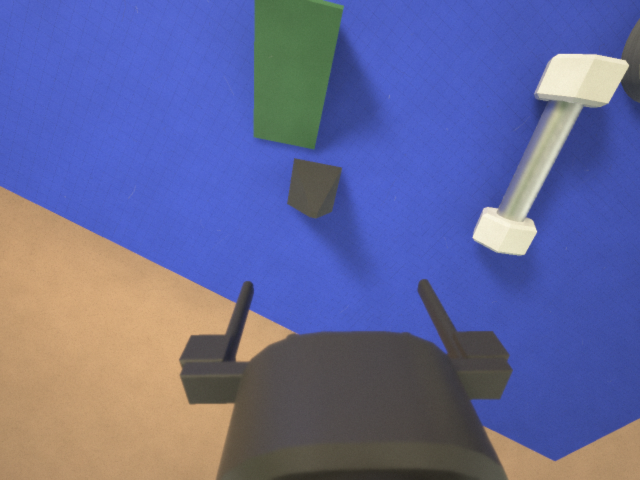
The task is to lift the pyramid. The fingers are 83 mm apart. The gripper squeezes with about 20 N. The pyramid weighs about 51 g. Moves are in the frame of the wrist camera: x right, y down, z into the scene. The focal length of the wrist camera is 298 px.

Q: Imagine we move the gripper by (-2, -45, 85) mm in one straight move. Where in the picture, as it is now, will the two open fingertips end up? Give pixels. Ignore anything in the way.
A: (275, 213) and (380, 212)

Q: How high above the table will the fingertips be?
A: 63 mm

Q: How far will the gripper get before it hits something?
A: All the way

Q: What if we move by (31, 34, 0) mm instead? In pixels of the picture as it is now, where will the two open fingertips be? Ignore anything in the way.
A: (316, 354) and (479, 352)

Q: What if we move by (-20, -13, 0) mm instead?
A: (215, 262) and (379, 261)

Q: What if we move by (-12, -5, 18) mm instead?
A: (239, 273) and (385, 271)

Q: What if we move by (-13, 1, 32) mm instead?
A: (244, 280) and (379, 279)

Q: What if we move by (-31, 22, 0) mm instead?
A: (193, 331) and (357, 329)

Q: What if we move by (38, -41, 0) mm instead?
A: (328, 207) and (491, 206)

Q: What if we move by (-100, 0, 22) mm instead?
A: (89, 281) and (232, 280)
